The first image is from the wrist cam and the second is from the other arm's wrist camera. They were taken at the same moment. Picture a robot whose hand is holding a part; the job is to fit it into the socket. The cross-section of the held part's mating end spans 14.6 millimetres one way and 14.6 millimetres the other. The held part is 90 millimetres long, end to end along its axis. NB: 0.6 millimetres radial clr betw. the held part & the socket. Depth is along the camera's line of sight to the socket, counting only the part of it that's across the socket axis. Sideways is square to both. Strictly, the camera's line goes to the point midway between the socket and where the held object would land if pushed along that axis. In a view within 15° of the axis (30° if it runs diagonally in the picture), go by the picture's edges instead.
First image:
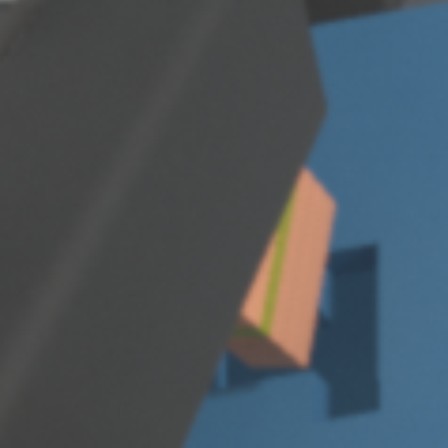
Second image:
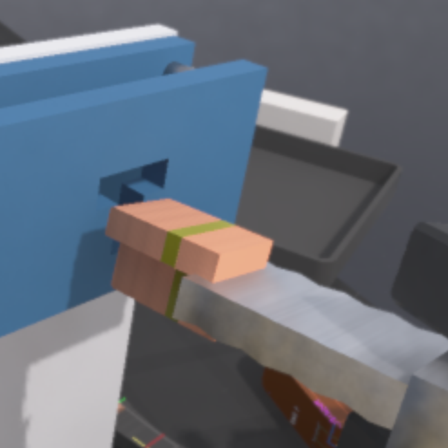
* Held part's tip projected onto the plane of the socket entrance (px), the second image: (109, 231)
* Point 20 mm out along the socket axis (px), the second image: (222, 264)

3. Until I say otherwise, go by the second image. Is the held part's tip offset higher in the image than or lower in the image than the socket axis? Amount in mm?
Lower, 4.7 mm

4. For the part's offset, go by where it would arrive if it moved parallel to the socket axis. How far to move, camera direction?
1.6 mm away from the camera.

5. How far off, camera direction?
1.6 mm too close to the camera.
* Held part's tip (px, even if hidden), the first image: (240, 284)
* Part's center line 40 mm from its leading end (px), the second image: (365, 355)
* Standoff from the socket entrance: 4.6 mm
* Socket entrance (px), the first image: (290, 340)
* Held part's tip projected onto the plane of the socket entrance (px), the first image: (259, 303)
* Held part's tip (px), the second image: (129, 243)
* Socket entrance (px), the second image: (129, 210)
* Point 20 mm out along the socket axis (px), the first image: (203, 255)

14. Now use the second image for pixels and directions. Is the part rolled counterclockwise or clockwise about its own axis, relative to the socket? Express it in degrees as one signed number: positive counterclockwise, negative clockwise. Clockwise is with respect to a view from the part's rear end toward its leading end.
-11

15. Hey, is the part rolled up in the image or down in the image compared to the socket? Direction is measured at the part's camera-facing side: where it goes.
Up

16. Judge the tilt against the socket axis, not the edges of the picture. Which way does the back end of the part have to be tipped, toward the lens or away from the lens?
Toward the lens
